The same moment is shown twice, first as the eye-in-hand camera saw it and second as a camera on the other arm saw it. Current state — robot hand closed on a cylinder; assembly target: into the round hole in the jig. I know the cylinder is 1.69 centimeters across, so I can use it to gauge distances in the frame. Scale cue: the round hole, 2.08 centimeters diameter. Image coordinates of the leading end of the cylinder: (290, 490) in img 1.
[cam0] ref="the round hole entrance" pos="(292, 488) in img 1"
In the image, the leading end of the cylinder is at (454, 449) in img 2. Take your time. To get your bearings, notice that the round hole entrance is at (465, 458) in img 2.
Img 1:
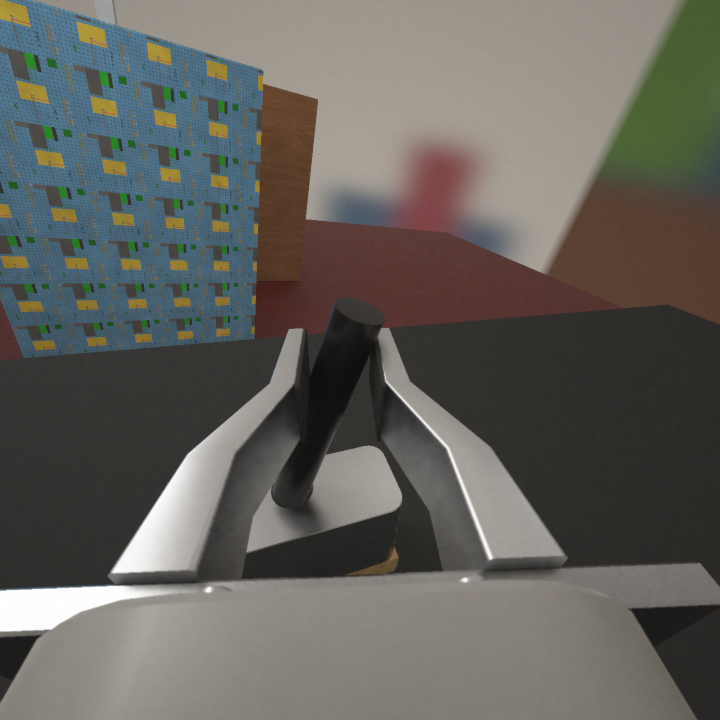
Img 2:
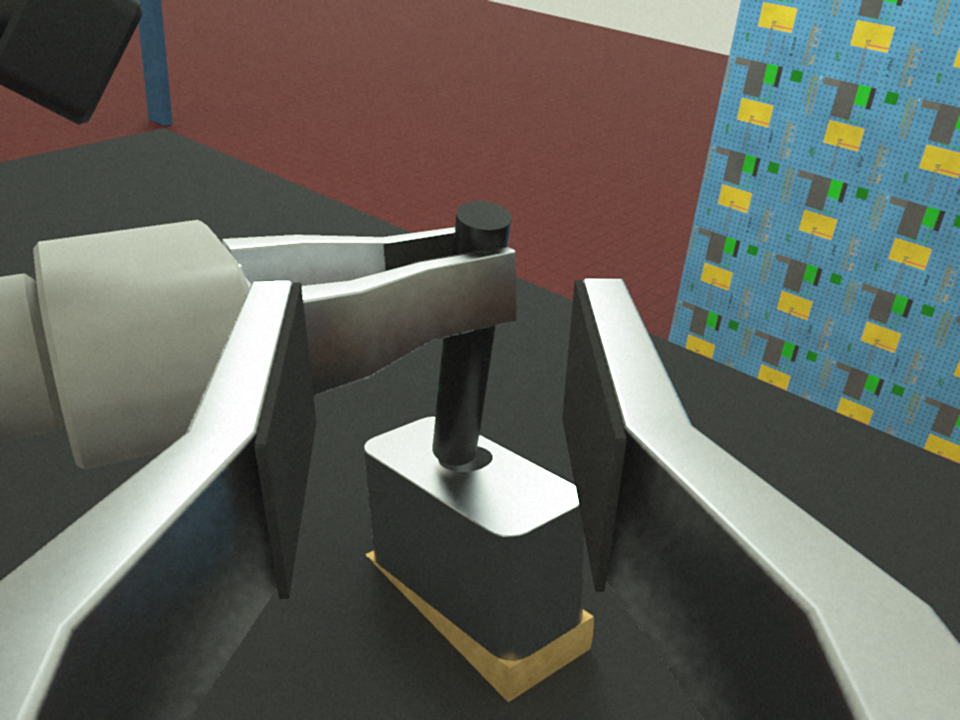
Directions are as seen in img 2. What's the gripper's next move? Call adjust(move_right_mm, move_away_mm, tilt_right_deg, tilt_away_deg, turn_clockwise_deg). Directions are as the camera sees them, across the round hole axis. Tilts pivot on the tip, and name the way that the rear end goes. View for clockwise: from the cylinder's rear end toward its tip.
adjust(4.0, 1.6, -7, 16, 0)
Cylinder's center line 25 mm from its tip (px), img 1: (303, 458)
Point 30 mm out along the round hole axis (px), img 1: (286, 448)
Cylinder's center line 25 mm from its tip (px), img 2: (460, 399)
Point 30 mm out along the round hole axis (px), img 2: (462, 385)
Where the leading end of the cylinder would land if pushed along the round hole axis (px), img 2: (455, 460)
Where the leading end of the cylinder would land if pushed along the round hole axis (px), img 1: (291, 496)
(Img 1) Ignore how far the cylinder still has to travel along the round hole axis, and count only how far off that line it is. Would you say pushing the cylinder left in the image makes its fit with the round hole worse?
Yes
